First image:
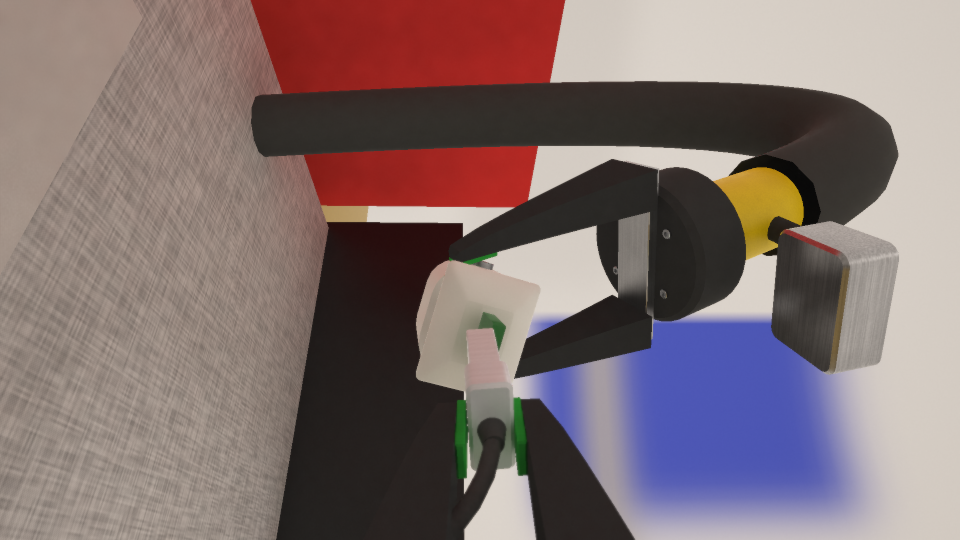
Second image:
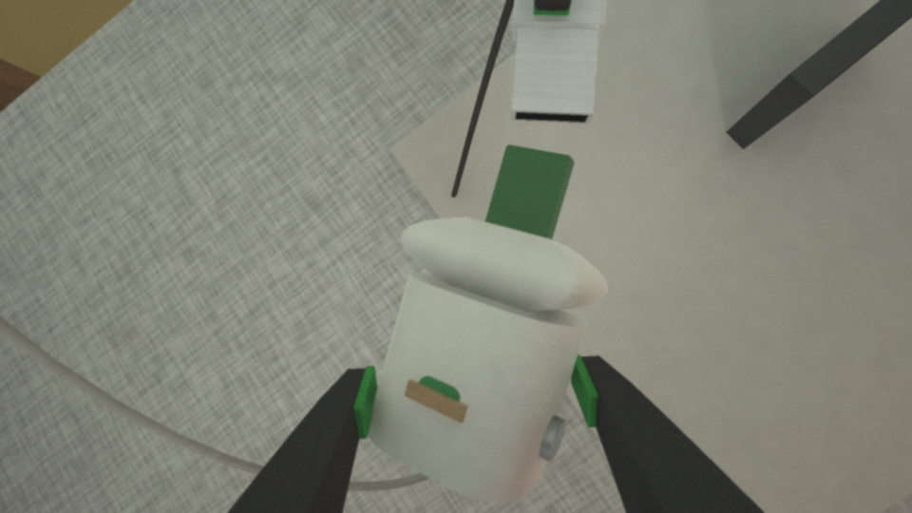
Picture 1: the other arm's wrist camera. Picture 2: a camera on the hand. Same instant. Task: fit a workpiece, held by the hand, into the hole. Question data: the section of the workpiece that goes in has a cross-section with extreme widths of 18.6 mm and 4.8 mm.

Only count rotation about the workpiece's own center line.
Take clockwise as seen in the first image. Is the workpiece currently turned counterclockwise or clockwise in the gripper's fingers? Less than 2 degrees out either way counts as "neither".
clockwise
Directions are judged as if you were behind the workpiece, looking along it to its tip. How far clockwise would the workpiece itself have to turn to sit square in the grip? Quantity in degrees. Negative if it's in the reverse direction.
26.6
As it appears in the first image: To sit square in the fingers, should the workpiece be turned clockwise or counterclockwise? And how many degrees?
counterclockwise, 26.6 degrees
